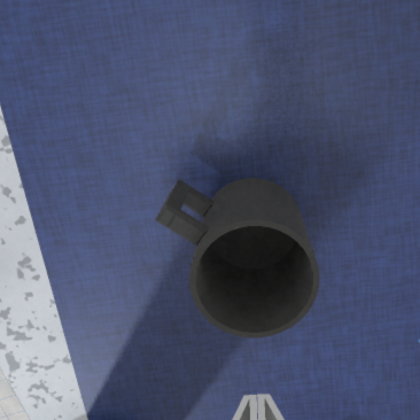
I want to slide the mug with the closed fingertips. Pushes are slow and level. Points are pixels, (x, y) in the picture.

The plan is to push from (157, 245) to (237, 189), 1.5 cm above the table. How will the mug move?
It slides, and turns clockwise by about 35° (seen from above).
